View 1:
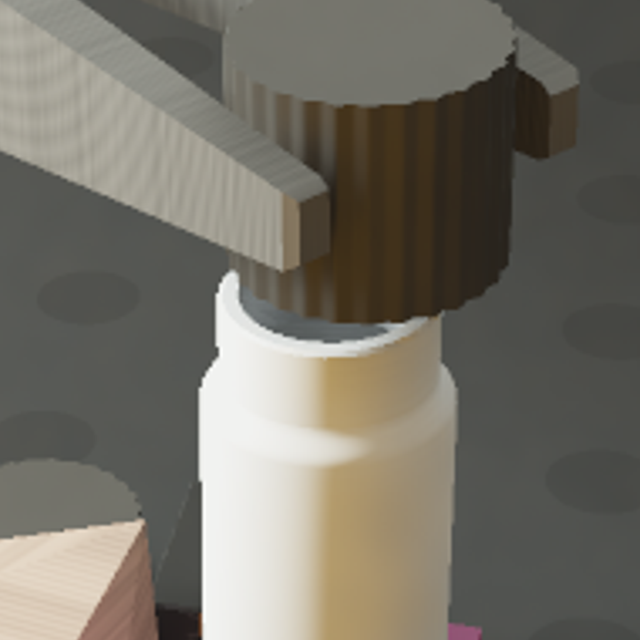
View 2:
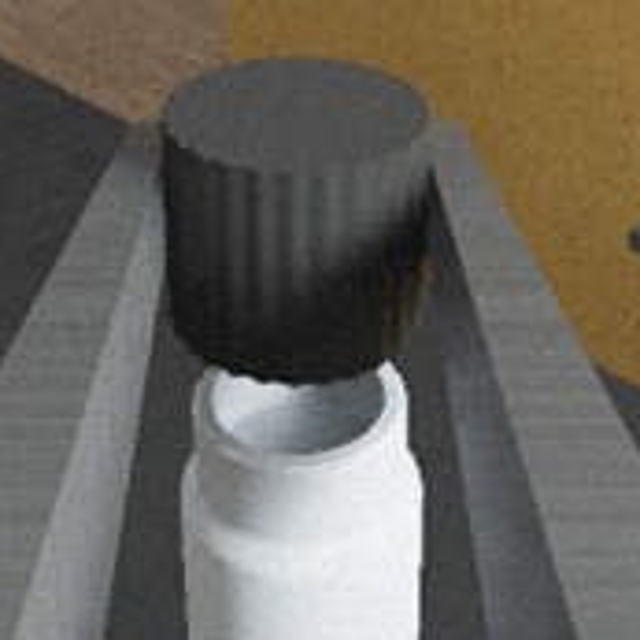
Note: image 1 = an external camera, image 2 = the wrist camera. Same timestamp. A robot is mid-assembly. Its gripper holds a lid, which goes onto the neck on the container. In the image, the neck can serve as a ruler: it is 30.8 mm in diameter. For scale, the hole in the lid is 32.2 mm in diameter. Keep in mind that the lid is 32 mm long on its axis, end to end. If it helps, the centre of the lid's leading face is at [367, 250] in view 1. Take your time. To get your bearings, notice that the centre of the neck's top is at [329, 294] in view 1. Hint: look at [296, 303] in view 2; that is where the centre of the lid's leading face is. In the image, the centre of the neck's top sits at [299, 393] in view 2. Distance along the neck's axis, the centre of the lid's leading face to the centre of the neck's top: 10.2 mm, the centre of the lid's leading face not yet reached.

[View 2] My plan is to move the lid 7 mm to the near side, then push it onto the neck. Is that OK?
Yes. It's already straight, so go ahead.
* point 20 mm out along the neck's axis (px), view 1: [331, 165]
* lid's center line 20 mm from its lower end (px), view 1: [368, 118]
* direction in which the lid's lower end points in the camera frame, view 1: [0.05, 0.81, 0.58]
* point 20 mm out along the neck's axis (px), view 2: [297, 274]
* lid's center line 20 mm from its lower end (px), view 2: [296, 183]
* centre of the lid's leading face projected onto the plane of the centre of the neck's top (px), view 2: [297, 361]
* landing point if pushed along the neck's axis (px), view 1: [366, 315]

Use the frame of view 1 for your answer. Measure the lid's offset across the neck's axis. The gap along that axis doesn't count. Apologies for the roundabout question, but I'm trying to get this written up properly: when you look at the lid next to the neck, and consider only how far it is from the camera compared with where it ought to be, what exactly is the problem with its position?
It's too close to the camera

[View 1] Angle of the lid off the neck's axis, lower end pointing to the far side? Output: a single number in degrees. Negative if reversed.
0
